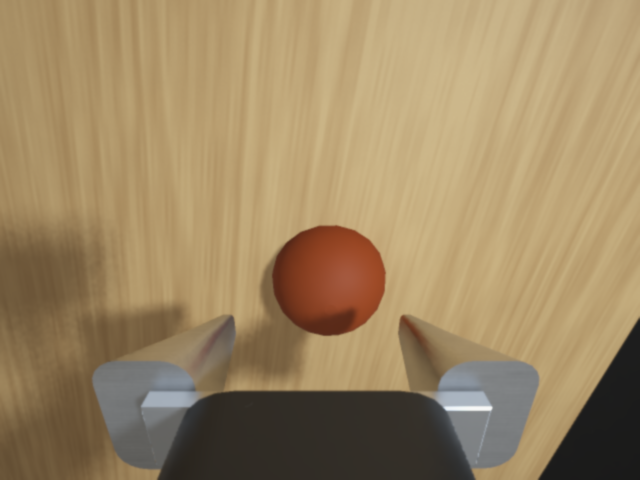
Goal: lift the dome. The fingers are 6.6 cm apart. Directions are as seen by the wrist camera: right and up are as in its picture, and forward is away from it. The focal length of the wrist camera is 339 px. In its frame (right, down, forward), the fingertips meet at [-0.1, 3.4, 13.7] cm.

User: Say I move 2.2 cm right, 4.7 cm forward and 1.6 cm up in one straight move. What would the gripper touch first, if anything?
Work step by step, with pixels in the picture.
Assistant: Path of the gripper's tip: [317, 325] to [358, 274]
Height above the table: 5.5 cm to 0.6 cm
After 3.8 cm, a finger hits the dome at [282, 292].
Answer: The dome

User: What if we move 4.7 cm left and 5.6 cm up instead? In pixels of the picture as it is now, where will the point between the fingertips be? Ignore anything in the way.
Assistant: [201, 185]
